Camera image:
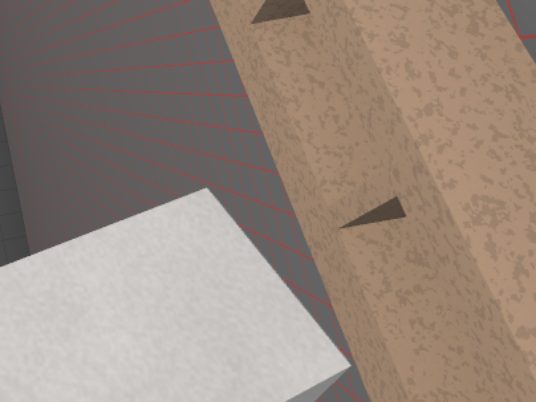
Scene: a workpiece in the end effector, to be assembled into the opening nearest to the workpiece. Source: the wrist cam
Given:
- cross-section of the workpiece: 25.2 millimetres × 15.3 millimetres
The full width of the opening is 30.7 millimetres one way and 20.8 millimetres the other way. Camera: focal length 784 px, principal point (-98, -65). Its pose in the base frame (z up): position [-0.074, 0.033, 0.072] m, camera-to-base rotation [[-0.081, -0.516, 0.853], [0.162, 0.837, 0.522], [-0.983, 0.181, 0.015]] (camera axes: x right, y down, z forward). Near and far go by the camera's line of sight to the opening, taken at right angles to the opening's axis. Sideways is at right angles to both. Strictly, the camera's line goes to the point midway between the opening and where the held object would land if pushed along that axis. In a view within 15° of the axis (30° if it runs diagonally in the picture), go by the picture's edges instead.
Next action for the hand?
Swing the workpiece's back end 12 degrees up in the image and 20 degrees farther from the camera, pivoting on its tip. Roll it 16 degrees clockwise, as seen from its back end. Shift the workpiece 7.8 mm down in the image. Then guide it straight in.
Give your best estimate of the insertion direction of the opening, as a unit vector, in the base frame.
[0.00, 0.00, -1.00]
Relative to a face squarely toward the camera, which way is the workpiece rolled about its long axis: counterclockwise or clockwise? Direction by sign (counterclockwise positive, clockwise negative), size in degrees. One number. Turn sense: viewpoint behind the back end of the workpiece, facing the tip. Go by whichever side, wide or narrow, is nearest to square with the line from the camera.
14
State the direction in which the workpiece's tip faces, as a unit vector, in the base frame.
[0.33, 0.19, -0.92]
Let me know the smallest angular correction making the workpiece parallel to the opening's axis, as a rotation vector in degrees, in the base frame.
[-11, 20, 0]
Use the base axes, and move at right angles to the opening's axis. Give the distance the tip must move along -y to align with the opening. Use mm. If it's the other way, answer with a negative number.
-2.3
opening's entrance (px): (419, 337)
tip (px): (255, 295)
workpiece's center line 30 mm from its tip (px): (69, 382)
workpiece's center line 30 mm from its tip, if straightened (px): (35, 334)
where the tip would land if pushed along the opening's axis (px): (386, 273)
